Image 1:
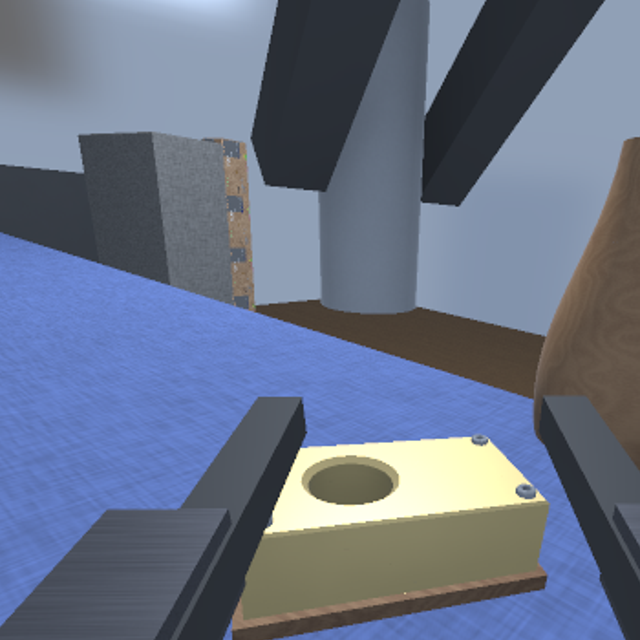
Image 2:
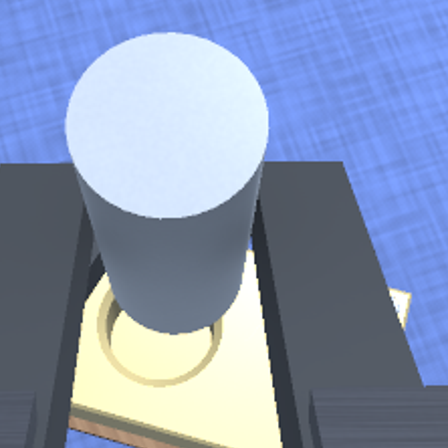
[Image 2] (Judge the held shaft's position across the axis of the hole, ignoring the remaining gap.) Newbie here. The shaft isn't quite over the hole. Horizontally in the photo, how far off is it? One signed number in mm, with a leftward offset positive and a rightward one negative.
-3.6 mm
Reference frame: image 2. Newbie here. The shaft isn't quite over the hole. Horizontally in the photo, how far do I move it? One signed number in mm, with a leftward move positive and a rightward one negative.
+3.6 mm
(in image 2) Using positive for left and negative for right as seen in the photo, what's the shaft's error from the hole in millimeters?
-3.6 mm
